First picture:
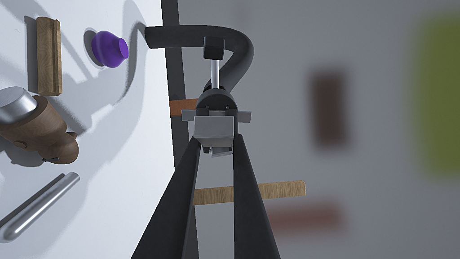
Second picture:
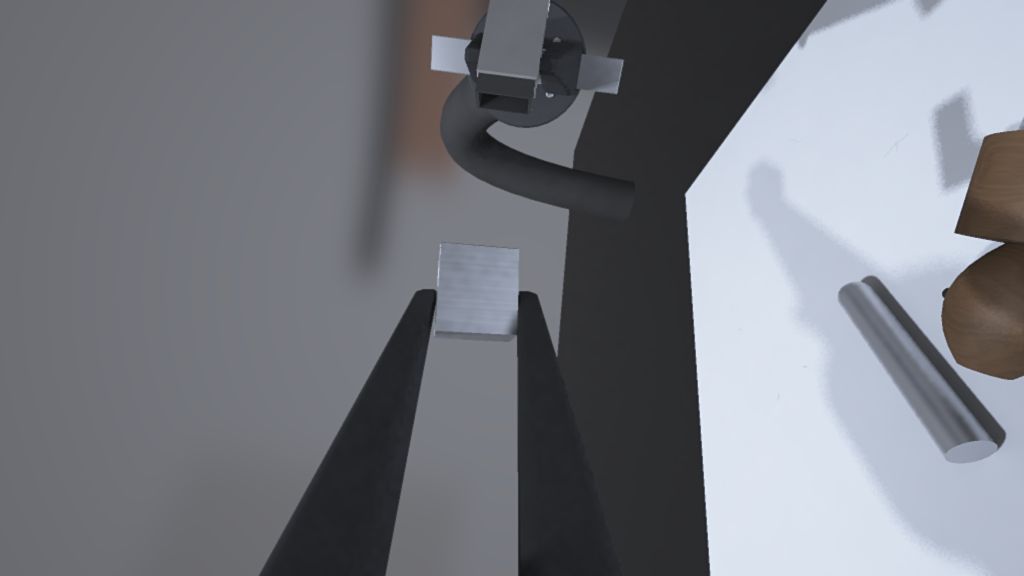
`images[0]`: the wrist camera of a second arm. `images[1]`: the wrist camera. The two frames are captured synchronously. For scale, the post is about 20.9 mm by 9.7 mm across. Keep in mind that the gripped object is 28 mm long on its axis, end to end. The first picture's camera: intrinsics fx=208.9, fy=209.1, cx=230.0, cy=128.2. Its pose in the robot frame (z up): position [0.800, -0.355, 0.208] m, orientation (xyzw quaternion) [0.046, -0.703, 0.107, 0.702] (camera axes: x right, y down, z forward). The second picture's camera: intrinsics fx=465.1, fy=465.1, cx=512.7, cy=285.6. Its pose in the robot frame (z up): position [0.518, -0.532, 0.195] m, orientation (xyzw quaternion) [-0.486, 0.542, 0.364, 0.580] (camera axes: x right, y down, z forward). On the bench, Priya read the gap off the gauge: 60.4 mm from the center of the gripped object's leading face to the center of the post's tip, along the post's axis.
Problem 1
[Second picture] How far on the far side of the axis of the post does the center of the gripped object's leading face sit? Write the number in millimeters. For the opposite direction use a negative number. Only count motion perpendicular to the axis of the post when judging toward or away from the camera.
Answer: -2.1

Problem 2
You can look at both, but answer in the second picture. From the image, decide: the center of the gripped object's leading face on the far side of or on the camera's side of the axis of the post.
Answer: Camera's side

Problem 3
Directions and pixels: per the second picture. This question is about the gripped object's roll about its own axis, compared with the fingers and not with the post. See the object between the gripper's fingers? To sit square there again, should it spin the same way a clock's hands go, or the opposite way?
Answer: It should spin the opposite way to a clock's hands, by 10°.

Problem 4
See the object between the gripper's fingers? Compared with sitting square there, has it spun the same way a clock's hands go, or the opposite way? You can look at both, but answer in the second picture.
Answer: It has spun the same way as a clock's hands, by 10°.

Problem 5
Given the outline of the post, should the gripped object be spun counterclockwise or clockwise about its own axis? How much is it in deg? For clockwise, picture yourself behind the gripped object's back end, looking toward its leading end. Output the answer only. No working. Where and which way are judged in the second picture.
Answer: 10 degrees counterclockwise

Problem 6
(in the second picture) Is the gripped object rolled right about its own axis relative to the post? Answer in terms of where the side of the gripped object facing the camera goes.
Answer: Yes
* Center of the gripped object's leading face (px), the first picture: [221, 147]
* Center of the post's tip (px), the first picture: [218, 141]
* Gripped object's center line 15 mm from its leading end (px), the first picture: [220, 149]
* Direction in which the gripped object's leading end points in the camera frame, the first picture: [0.12, -0.21, -0.97]
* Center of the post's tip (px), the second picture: [503, 103]
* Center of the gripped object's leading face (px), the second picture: [477, 252]
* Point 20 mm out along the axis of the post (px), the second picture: [495, 150]
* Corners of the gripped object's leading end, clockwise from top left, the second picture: [441, 241], [518, 248], [510, 261], [439, 255]
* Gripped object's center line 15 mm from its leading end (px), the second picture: [476, 295]
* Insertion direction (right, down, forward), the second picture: [0.14, -0.95, 0.28]
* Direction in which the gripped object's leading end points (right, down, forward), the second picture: [0.02, -0.96, 0.28]
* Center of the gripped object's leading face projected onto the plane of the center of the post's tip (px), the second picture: [503, 99]
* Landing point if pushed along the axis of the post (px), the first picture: [218, 138]
